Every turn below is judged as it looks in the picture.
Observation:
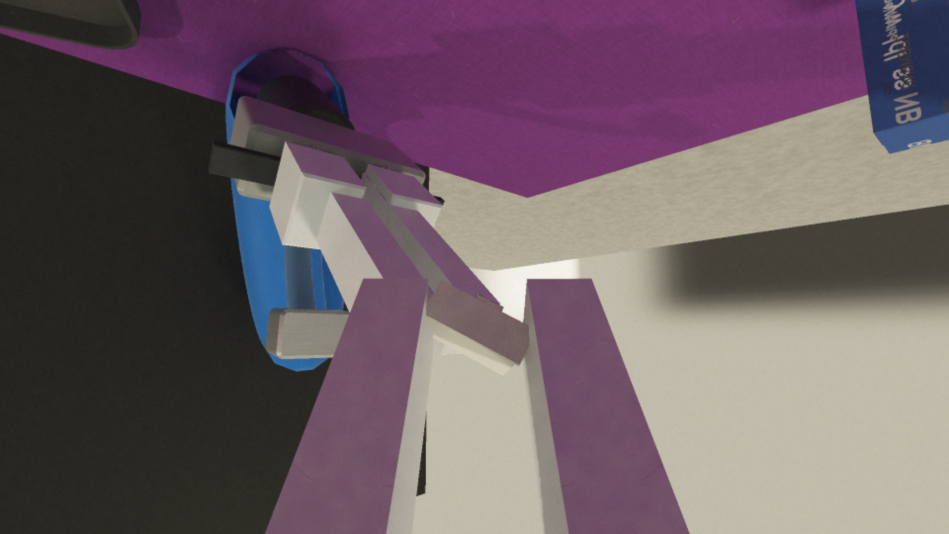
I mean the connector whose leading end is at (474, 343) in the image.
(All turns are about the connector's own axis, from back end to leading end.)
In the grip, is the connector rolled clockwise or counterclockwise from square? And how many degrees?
28 degrees clockwise
